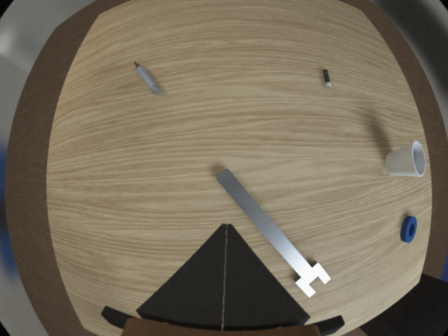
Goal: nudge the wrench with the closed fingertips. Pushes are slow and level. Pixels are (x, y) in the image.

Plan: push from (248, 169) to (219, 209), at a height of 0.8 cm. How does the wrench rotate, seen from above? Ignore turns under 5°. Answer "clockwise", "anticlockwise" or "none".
anticlockwise
